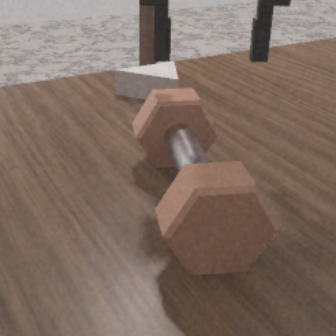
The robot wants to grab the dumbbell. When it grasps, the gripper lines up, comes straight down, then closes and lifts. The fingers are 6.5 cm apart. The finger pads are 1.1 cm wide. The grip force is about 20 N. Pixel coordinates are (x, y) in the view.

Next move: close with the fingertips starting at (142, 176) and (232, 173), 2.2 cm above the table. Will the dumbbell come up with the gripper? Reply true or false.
true
